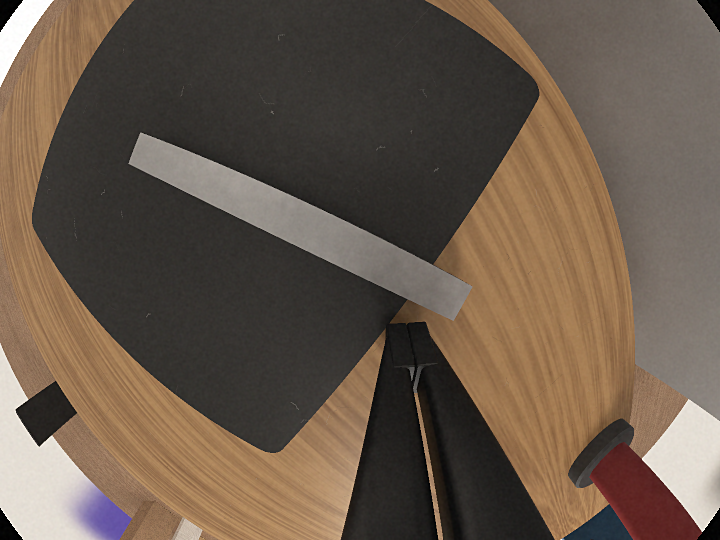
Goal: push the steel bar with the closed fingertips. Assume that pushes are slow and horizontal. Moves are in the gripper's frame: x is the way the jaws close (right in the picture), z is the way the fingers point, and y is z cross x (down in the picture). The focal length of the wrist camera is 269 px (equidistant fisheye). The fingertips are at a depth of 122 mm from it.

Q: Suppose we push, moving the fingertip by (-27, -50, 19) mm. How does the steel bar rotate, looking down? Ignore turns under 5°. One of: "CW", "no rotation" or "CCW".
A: CCW

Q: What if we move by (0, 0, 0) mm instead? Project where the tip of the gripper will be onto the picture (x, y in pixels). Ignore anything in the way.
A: (404, 338)

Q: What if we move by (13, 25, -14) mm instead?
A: (428, 389)
